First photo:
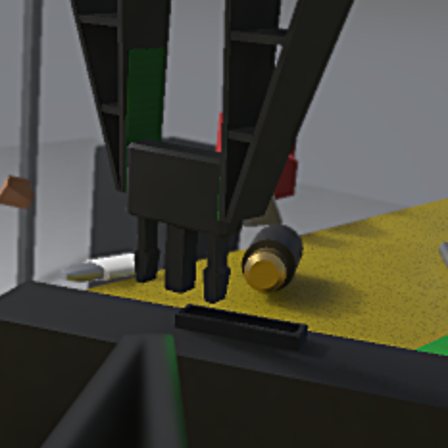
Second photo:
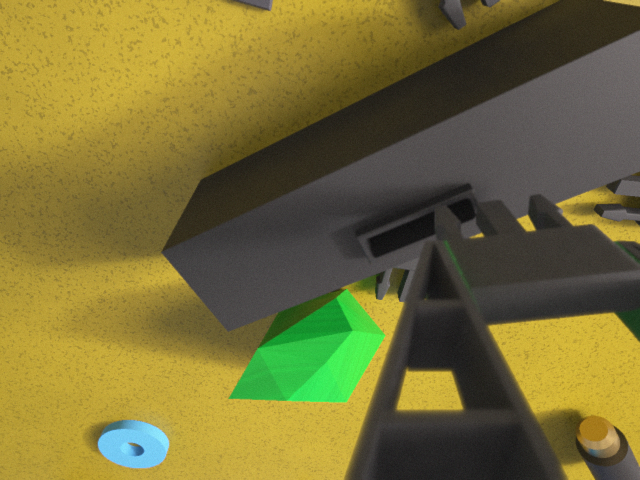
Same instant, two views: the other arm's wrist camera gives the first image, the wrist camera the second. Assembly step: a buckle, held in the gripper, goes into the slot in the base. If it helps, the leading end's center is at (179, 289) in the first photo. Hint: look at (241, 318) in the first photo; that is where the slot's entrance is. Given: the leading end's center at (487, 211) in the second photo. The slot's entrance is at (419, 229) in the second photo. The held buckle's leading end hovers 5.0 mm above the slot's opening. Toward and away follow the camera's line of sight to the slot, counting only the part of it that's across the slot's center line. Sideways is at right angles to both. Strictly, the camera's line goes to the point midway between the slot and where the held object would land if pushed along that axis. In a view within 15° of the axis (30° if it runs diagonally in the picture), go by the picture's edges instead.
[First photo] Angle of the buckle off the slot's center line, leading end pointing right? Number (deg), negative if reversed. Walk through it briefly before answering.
Leading end at (179, 289)
30 mm back along its center line: (184, 173)
If it were straight, that would be at (189, 172)
The difference has a component of 4.4 px left
At about 4.1 px/mm, that's 4.4 / 4.1 = 1.1 mm
Its back end leans asin(1.1 / 30) = 2° that way, so its leading end points right
So: 2
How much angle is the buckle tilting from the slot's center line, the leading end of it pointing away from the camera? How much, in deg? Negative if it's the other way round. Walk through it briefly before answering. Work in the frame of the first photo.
If it were straight, the buckle would be seen about 73° from end-on
It's seen about 71° from end-on
Its back end leans 73 - 71 = 2° toward the camera, so its leading end points away from the camera
So: 2
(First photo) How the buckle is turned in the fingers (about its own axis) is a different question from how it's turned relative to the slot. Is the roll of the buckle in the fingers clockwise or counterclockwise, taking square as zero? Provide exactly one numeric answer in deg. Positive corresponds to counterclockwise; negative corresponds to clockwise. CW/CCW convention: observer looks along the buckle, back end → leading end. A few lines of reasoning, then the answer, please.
Across its leading end, its midline runs from (141, 278) to (219, 301)
Square in the fingers, that would run from (146, 277) to (215, 302)
So it's rolled about 8° counterclockwise
So: 8
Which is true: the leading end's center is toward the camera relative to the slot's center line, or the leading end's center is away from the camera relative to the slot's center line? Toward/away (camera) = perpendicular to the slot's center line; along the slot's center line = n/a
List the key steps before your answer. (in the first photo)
The first photo: leading end at (179, 289), slot at (241, 318)
The second photo: leading end at (487, 211), slot at (419, 229)
Let g be the gap along the axis, d the offset away from the first photo's camera, and s the offset to the right in the first photo
s ≈ -16.3 mm
In the first photo it looks 5.7 mm out along the axis: 0.95 g + 0.32 d + 0.01 s = 5.7
In the second photo it looks 1.0 mm out along the axis: 0.55 g + 0.79 d + 0.29 s = 1.0
Solving: g = 4.9 mm, d = 3.9 mm
So: away
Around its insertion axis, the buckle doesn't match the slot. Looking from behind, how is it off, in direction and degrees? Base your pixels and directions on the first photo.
Clockwise by 19°
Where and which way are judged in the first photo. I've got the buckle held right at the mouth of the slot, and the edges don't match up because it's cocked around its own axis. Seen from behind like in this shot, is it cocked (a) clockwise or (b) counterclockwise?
a
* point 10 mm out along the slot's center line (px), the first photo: (245, 280)
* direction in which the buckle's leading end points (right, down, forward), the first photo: [-0.01, 0.93, 0.37]
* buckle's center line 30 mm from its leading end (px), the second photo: (539, 283)
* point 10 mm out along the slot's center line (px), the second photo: (426, 250)
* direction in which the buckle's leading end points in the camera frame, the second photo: [0.00, -0.50, 0.87]
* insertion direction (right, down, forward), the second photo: [0.01, -0.54, 0.84]
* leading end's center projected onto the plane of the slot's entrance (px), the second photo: (481, 201)
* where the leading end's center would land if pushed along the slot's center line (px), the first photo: (178, 308)
